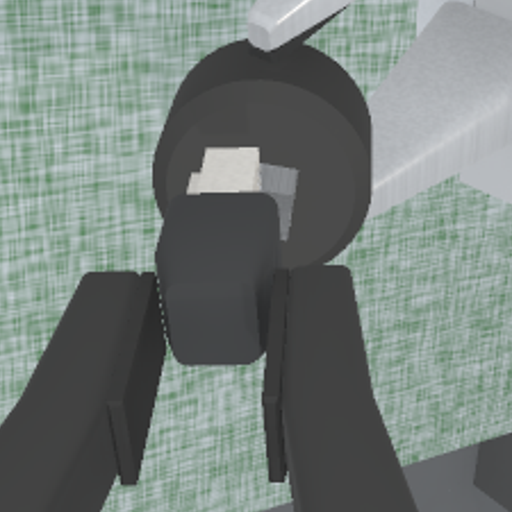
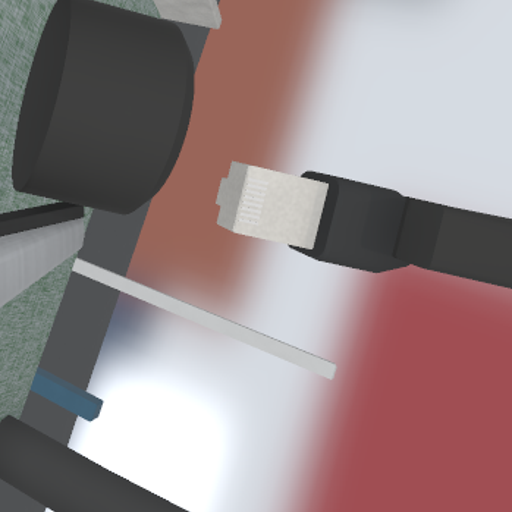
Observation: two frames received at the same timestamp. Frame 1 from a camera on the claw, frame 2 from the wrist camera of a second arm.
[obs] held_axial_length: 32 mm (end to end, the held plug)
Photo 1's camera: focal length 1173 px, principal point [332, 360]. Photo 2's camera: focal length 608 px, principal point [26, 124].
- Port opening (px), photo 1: [269, 202]
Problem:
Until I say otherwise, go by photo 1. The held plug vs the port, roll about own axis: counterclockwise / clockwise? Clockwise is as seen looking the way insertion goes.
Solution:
Counterclockwise
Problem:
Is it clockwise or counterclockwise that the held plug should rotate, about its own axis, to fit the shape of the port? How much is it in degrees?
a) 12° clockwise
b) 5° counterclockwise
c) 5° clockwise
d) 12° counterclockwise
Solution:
a
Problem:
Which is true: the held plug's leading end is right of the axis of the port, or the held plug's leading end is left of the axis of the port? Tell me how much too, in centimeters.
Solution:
Left, 0.48 cm
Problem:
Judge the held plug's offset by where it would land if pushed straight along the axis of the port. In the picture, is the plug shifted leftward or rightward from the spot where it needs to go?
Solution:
It's shifted leftward.
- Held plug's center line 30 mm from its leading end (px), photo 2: [386, 230]
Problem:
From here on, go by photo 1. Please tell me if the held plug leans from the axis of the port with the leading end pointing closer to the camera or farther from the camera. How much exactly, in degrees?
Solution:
0°
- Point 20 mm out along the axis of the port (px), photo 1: [258, 271]
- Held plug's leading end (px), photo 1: [236, 188]
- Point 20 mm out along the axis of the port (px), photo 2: [269, 139]
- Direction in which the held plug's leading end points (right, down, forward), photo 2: [-0.97, -0.22, -0.13]
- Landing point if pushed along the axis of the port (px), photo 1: [248, 134]
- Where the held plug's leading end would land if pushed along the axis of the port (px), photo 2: [139, 173]
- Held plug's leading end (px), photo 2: [231, 195]
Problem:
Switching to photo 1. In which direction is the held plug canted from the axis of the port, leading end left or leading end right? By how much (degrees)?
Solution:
Left, 1°
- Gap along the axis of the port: 1.71 cm
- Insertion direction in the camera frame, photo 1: [0.03, -0.57, 0.82]
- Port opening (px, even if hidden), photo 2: [159, 112]
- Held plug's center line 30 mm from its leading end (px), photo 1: [215, 313]
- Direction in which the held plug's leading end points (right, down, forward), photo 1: [0.01, -0.57, 0.82]
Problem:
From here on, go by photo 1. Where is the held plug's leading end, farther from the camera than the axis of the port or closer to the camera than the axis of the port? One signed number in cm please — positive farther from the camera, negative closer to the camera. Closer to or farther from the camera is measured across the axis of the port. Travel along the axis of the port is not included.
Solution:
-0.99
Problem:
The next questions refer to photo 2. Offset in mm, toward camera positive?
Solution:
-2.4 mm
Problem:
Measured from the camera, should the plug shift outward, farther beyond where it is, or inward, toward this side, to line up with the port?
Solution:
Inward
